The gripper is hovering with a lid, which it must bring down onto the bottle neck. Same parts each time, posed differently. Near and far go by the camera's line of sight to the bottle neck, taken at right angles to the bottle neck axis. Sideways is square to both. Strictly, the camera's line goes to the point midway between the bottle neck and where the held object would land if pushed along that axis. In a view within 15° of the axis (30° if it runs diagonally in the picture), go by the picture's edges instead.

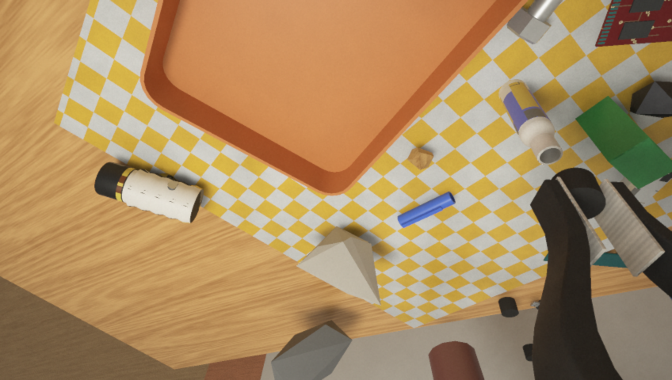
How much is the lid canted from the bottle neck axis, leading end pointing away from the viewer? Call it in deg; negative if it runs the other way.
11

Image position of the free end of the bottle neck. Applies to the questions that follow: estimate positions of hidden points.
[550, 155]

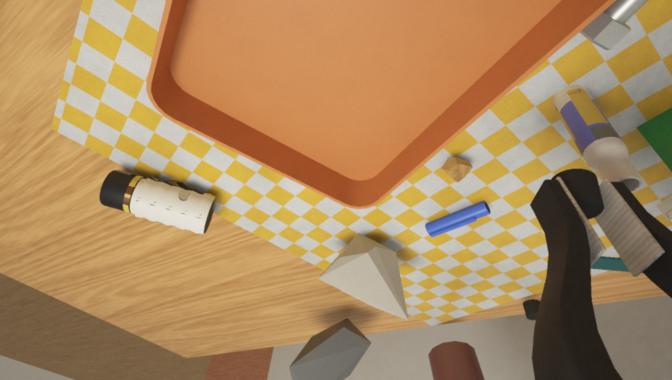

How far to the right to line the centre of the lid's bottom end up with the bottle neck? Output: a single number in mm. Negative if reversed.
15.7

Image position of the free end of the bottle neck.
[626, 186]

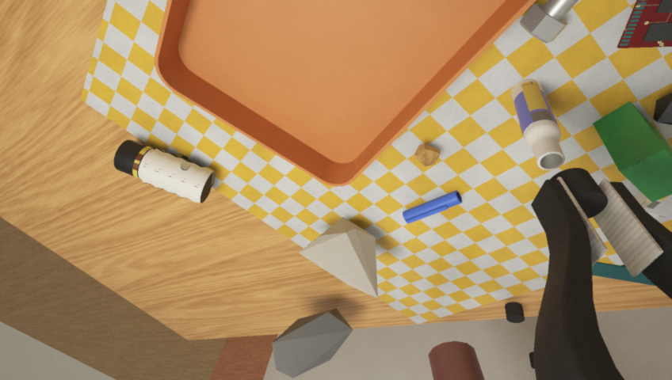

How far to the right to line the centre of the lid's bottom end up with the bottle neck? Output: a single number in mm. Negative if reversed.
-3.0

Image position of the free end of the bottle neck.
[551, 161]
